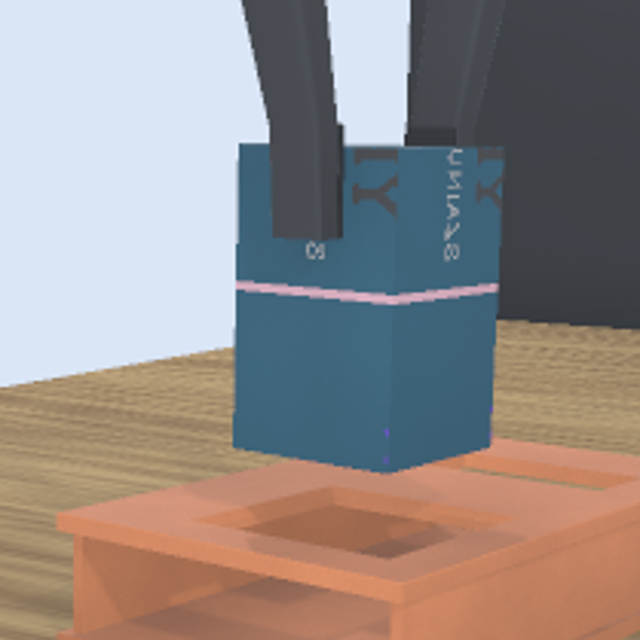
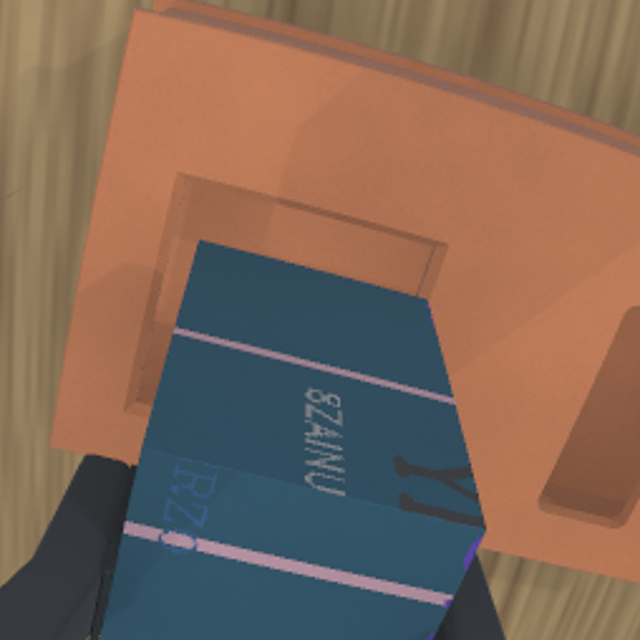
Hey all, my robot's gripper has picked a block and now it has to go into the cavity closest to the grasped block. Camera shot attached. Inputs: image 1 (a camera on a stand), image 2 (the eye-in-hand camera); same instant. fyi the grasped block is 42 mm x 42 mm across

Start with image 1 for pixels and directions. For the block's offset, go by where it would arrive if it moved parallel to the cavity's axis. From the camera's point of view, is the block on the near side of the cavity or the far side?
The far side.

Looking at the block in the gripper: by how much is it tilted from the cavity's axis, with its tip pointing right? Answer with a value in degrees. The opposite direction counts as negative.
0

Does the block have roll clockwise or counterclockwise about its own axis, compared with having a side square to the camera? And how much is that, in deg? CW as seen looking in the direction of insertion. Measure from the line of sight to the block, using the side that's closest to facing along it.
35 degrees clockwise

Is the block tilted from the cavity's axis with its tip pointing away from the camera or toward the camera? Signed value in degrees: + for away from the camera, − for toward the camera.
0
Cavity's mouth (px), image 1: [357, 519]
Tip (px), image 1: [362, 448]
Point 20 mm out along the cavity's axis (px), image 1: [359, 433]
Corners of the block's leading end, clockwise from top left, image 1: [232, 448], [341, 425], [490, 448], [387, 474]
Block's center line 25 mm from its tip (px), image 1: [366, 339]
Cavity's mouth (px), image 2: [278, 331]
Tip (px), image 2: [283, 370]
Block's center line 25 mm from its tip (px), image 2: [280, 441]
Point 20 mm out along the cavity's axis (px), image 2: [276, 377]
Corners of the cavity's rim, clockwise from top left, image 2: [184, 184], [436, 250], [360, 461], [133, 406]
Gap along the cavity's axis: 16.4 mm
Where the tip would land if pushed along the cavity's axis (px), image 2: [285, 332]
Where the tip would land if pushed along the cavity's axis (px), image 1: [360, 518]
